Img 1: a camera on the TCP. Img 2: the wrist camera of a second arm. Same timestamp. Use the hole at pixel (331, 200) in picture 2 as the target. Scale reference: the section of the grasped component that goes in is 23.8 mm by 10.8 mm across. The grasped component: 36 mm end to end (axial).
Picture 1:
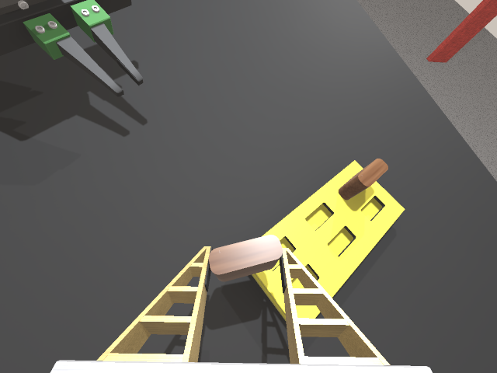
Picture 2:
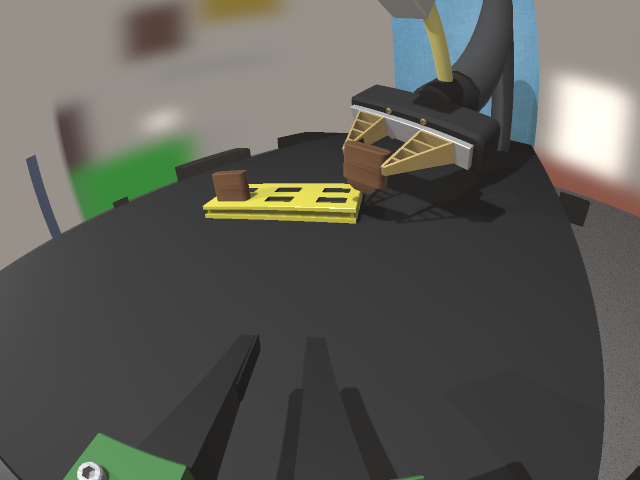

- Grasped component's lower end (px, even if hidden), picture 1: [245, 267]
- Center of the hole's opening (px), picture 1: [278, 253]
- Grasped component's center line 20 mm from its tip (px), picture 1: [245, 260]
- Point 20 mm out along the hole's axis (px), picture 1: [289, 248]
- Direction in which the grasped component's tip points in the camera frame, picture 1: [-0.01, 0.51, 0.86]
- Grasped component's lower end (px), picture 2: [363, 190]
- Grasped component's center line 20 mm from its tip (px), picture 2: [365, 167]
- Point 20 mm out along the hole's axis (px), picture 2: [330, 176]
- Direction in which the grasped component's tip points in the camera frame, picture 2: [0.01, 0.76, 0.65]
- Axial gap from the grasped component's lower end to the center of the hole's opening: 12.0 mm
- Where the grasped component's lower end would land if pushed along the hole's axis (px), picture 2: [363, 204]
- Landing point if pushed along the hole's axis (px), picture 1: [242, 269]
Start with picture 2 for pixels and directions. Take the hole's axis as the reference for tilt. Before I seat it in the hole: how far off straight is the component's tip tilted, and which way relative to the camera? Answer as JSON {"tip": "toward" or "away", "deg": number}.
{"tip": "away", "deg": 10.8}
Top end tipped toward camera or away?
toward
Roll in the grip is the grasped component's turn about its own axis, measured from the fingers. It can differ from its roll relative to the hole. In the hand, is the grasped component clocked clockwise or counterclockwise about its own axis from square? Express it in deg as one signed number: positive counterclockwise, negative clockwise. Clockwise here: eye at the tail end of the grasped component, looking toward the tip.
15.3
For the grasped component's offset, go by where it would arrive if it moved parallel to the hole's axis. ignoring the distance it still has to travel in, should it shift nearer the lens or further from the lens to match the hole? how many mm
further from the lens, 11.8 mm
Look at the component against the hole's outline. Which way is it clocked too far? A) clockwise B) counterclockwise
A
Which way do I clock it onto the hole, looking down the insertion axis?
Counterclockwise
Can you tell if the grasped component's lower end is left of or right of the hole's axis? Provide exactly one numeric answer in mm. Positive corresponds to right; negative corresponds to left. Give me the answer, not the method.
25.7
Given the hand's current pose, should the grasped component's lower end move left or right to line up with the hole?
Left
